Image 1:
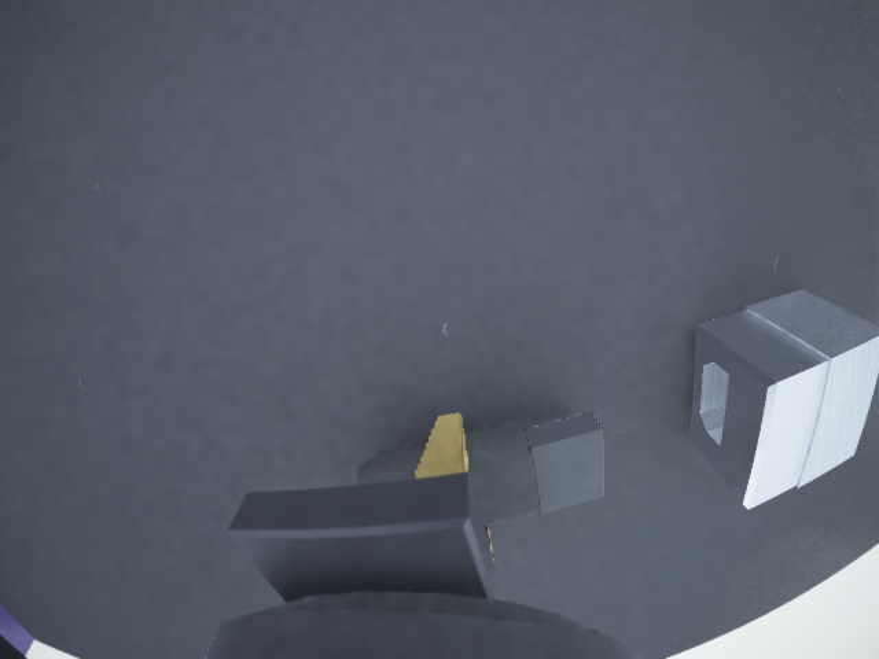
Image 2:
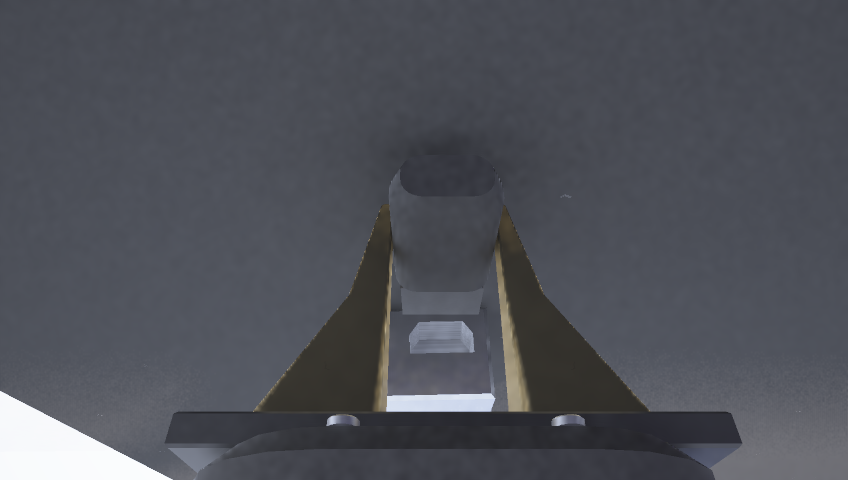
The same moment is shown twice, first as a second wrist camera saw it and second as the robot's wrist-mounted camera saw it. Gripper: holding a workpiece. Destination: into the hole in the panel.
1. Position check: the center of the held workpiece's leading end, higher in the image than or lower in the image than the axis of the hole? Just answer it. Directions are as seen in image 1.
Lower
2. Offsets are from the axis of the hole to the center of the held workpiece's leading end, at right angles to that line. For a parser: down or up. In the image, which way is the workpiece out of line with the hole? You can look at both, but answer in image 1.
down
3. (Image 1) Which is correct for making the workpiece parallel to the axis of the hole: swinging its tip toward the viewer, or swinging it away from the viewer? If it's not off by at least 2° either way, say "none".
none
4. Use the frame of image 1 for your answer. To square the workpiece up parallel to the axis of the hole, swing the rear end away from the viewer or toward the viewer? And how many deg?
0°
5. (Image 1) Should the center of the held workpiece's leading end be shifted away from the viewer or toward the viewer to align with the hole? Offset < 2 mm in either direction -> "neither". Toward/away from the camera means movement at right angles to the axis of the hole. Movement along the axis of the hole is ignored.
neither
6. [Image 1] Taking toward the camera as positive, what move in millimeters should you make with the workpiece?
-0.7 mm
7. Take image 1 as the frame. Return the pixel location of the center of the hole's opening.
[713, 401]
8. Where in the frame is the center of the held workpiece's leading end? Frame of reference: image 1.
[596, 449]
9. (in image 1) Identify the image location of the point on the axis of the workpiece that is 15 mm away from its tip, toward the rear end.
[536, 466]
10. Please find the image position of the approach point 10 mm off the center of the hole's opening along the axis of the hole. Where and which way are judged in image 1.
[681, 412]
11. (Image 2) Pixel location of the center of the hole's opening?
[441, 336]
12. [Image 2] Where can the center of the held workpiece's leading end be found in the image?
[440, 297]
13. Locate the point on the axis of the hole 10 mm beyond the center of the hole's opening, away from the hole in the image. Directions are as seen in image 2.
[442, 325]
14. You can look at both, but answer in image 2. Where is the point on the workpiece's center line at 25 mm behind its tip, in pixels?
[442, 252]
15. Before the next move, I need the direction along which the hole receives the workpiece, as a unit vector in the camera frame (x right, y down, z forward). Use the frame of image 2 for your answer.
[0.00, 0.55, 0.84]
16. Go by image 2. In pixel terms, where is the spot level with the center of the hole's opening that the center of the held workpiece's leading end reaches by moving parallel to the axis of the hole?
[437, 342]
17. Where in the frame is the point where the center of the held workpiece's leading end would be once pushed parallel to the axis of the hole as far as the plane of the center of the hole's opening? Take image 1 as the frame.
[717, 410]
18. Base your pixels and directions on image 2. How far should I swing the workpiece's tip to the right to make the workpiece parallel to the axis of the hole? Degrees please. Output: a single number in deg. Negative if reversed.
0
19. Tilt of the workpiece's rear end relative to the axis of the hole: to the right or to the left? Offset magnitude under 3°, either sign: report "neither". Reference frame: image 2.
neither
